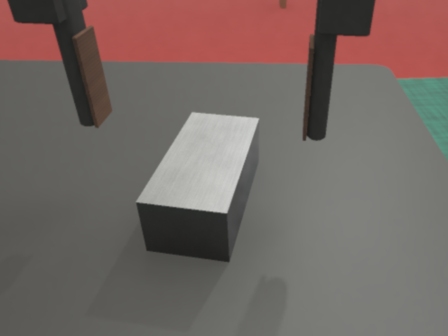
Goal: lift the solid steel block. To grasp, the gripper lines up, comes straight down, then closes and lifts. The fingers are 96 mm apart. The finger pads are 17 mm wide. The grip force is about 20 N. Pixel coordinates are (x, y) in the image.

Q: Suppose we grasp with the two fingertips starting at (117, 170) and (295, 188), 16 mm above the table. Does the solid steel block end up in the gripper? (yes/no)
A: yes
